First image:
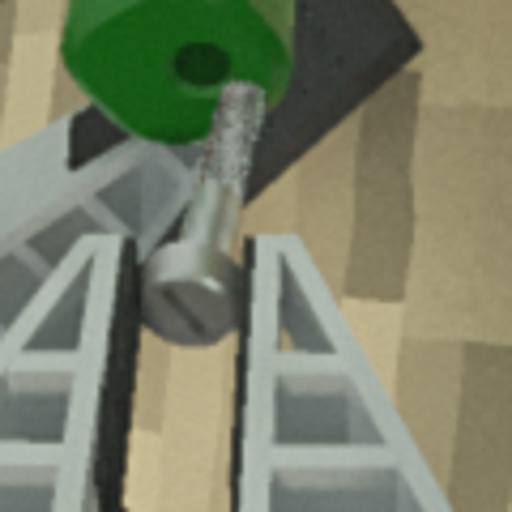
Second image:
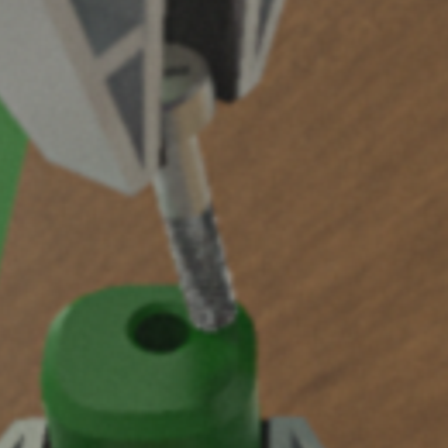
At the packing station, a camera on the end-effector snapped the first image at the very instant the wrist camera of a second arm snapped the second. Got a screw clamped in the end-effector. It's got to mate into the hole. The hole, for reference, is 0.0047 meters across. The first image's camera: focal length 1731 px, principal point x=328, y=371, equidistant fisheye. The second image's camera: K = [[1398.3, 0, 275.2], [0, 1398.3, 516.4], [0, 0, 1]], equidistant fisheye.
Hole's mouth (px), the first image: x=201, y=70
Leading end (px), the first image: x=243, y=99
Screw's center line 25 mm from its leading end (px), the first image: x=188, y=305
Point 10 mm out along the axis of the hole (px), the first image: x=193, y=152
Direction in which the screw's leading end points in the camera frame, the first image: [0.12, -0.71, 0.70]
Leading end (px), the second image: x=213, y=312
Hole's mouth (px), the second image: x=162, y=327
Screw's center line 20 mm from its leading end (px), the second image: x=168, y=136
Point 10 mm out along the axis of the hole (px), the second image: x=153, y=239
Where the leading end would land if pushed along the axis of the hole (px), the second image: x=213, y=315
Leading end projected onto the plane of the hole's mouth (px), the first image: x=244, y=96
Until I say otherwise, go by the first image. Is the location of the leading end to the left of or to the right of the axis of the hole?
Right
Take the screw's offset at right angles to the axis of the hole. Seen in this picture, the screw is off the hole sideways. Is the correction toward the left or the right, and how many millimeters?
Toward the left, 4 mm
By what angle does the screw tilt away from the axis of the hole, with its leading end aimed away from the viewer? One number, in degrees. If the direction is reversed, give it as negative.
3
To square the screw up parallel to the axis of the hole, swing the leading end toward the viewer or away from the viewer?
Toward
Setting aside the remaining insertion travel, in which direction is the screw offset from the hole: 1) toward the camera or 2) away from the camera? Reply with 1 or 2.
2
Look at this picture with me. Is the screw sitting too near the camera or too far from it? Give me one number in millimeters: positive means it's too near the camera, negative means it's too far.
-2 mm
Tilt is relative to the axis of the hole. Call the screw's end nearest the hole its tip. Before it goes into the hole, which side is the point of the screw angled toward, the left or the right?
It's angled toward the right.
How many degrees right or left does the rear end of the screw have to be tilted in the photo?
7° right.
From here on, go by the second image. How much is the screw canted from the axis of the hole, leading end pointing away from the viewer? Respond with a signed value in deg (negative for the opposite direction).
3
